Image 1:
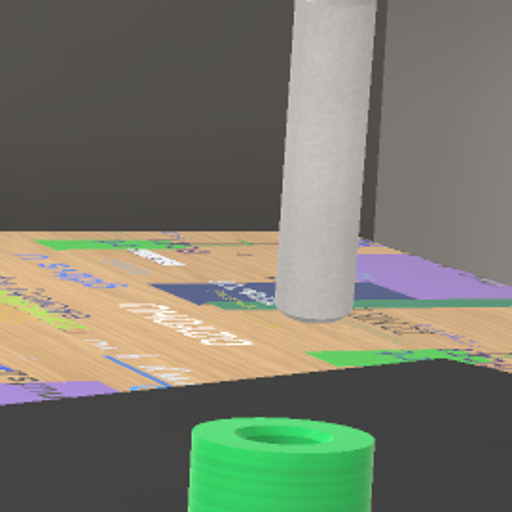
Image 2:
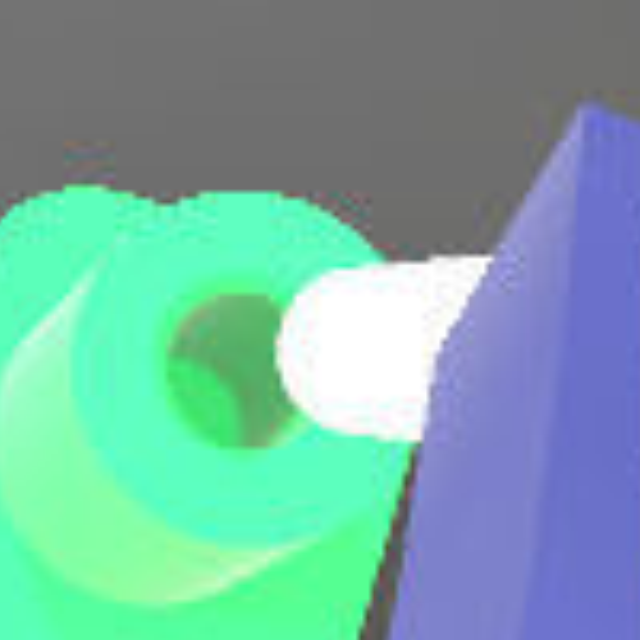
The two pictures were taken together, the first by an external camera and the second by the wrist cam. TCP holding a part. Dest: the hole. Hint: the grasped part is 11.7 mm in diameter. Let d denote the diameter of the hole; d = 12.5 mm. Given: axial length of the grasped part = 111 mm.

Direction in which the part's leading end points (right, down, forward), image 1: [-0.08, 0.92, 0.37]
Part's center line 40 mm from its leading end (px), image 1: [332, 53]
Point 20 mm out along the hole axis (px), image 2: [321, 315]

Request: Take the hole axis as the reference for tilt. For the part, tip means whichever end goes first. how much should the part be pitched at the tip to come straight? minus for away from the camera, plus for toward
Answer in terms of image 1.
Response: +12°

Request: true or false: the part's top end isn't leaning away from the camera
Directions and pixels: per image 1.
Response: true
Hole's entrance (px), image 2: [250, 368]
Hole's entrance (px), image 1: [283, 435]
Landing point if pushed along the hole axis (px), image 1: [306, 437]
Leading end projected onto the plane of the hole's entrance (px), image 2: [286, 399]
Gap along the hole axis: 19 mm
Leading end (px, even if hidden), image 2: [355, 351]

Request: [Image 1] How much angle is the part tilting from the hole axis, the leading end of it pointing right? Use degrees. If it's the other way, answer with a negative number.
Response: -1

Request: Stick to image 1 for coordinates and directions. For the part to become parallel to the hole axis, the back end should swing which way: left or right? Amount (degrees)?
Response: Left, 1°

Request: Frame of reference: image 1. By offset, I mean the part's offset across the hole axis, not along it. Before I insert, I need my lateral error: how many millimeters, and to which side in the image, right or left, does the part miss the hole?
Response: 3 mm, right
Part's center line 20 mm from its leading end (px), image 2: [420, 351]

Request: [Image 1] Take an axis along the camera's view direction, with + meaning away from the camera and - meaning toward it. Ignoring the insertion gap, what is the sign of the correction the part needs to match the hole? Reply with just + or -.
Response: +

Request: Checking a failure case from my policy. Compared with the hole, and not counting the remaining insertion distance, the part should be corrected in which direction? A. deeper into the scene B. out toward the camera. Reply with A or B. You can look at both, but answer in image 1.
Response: A
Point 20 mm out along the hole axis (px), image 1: [290, 303]
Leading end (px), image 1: [313, 312]
